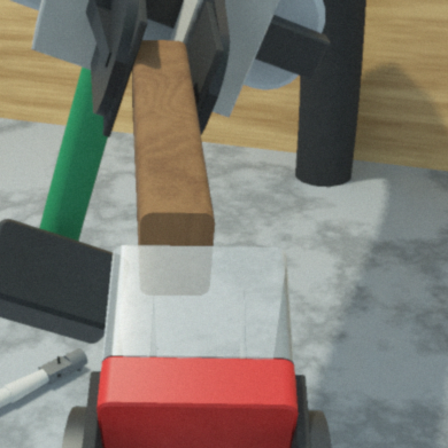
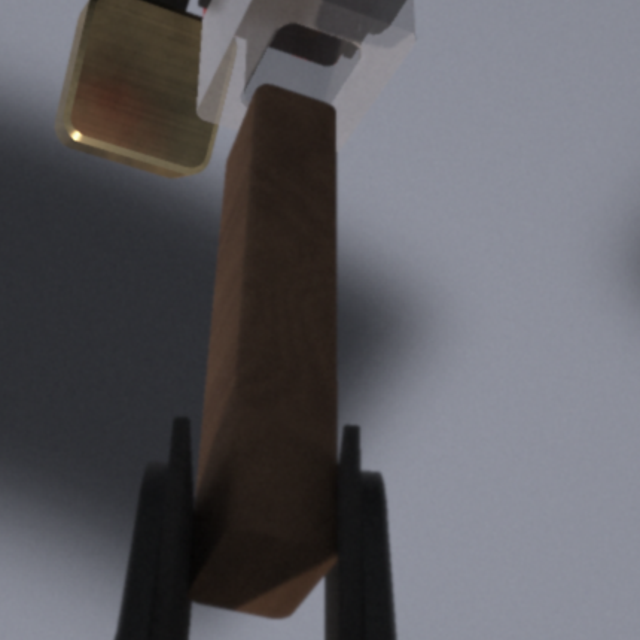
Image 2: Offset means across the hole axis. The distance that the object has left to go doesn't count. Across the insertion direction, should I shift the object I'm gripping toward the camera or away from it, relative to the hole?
I should shift it away from the camera.

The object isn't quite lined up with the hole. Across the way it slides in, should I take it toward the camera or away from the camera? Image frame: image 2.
away

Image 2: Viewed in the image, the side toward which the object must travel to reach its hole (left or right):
Right

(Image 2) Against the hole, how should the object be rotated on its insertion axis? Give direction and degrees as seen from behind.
Clockwise 3°

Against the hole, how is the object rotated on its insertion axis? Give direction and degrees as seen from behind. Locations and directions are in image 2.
Anticlockwise 3°

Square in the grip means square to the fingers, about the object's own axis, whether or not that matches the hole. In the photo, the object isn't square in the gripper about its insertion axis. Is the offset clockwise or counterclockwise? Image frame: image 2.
Clockwise

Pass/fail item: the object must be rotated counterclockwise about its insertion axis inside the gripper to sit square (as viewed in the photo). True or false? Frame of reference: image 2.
True

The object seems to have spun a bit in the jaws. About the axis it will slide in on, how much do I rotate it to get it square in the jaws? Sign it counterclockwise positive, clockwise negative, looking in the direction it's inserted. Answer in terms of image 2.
18°

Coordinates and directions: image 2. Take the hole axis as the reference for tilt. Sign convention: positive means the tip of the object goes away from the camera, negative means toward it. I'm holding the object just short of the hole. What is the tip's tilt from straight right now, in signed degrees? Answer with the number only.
11
